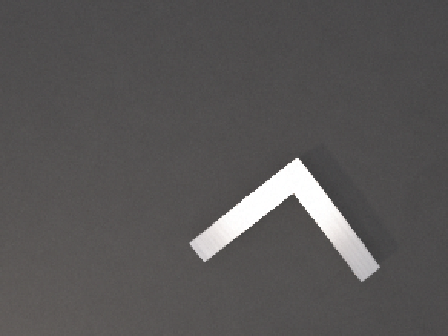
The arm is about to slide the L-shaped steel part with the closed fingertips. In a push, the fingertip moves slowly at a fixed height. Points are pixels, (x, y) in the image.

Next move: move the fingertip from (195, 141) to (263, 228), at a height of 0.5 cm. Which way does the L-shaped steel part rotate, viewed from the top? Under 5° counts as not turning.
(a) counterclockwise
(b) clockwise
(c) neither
a

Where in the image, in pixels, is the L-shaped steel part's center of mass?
(290, 219)
